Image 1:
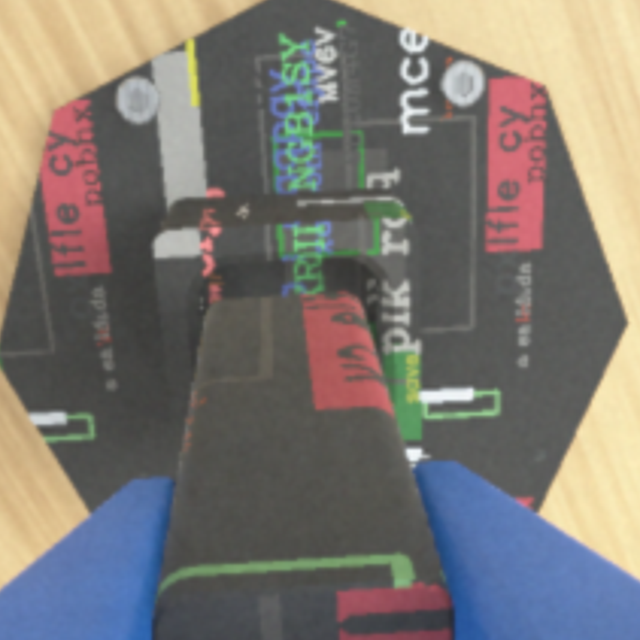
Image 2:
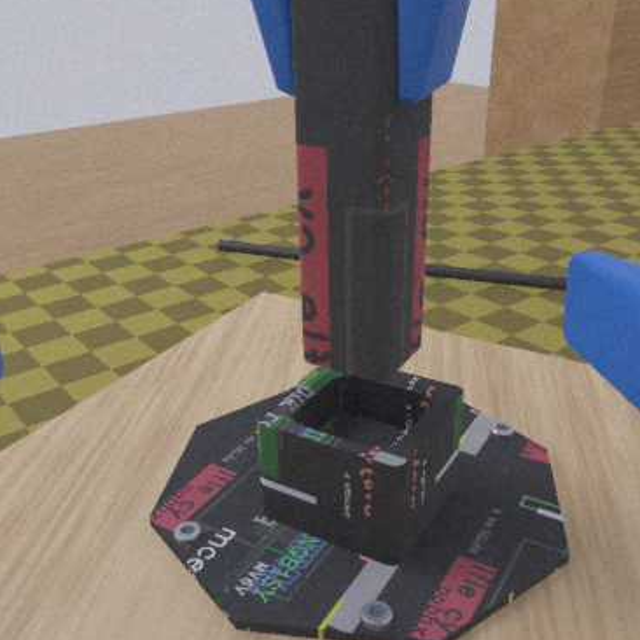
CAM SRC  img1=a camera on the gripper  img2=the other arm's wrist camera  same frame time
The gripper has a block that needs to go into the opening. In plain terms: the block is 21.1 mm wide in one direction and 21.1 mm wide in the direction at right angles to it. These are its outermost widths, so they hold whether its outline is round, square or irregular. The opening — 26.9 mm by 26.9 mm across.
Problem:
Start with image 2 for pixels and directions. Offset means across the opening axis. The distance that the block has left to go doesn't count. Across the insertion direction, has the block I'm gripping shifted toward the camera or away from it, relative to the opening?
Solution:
It has shifted toward the camera.
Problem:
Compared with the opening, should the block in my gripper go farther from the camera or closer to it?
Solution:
It should go farther from the camera.
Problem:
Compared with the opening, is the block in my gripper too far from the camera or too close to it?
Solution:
It's too close to the camera.
